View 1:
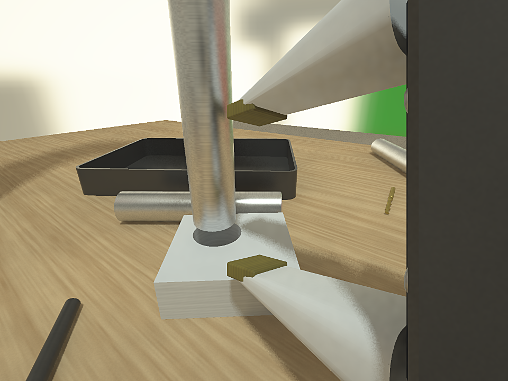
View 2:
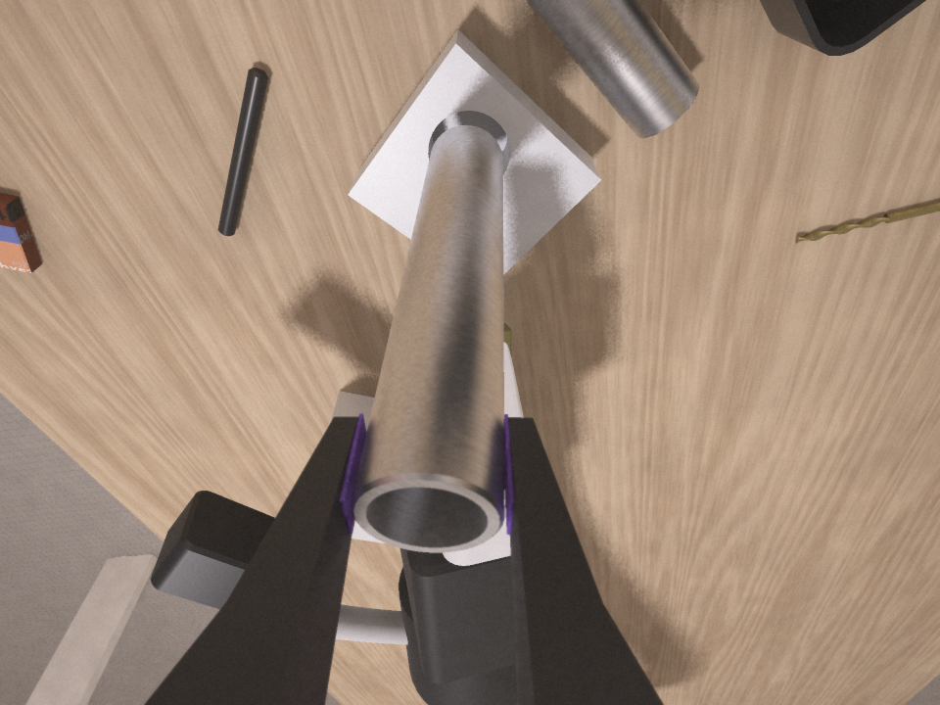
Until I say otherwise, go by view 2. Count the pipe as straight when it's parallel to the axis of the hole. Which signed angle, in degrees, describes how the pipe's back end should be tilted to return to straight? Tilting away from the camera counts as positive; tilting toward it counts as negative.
-3°
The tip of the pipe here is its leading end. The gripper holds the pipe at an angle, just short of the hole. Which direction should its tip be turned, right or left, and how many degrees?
Left, 2 degrees
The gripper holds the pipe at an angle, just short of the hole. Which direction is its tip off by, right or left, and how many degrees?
Right, 2 degrees
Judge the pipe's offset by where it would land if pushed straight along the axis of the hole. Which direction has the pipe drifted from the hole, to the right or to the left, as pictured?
It has drifted to the left.
